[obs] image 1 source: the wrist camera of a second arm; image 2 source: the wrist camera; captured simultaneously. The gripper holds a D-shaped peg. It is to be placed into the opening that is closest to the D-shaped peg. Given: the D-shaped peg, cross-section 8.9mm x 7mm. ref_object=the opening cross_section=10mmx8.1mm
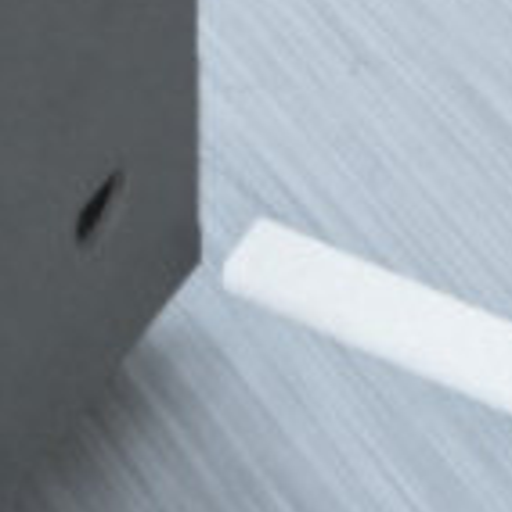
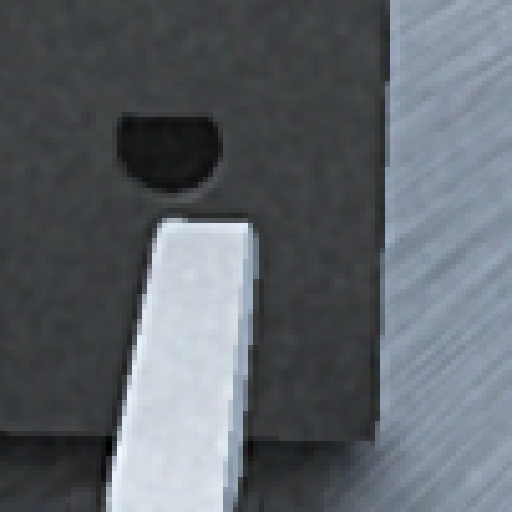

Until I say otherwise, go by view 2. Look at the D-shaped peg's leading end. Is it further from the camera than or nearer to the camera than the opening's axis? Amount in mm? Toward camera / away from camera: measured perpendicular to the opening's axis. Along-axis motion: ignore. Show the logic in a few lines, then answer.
View 2: tip at (206, 249), opening at (168, 149)
View 1: tip at (243, 254), opening at (103, 207)
Let g be the gap along the axis, d the offset away from view 2's camera, and s the offset to the right in view 2
s ≈ 5.0 mm
In view 2 it looks 7.7 mm out along the axis: 0.37 g + 0.93 d - 0.03 s = 7.7
In view 1 it looks 16.0 mm out along the axis: 0.92 g + 0.27 d + 0.28 s = 16.0
Solving: g = 15.2 mm, d = 2.4 mm
Answer: further, 2.4 mm
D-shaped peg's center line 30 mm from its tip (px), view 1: (491, 360)
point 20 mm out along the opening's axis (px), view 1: (261, 280)
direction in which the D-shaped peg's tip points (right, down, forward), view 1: [-0.88, -0.36, 0.30]
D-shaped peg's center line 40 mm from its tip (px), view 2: (176, 470)
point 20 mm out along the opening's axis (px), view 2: (148, 235)
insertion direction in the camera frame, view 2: [0.03, -0.34, 0.94]
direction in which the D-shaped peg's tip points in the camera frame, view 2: [0.01, -0.32, 0.95]
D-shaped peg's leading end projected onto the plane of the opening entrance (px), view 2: (217, 183)
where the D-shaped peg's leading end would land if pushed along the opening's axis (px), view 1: (127, 200)
